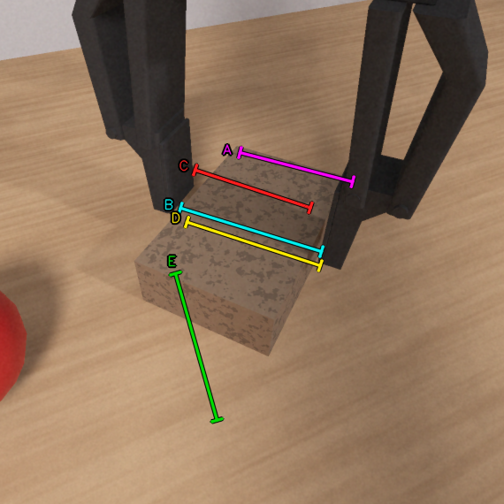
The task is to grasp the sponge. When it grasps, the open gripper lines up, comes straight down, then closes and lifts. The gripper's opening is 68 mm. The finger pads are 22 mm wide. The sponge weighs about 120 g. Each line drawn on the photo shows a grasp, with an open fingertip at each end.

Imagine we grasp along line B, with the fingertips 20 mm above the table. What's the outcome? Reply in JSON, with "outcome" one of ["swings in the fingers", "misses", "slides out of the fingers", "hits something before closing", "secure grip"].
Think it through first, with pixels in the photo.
Open fingertips: (180, 208) and (321, 251)
Way in: clear.
The fingers overlap it by 6 mm from their tips.
Width at the pads: 60 mm
Once gripped, the pads press on it head-on.
Weight: about 120 g
Center of mass: (250, 235), 4 mm horizontally from the middle of where it's gripped
The pads can hold that.
Answer: {"outcome": "secure grip"}
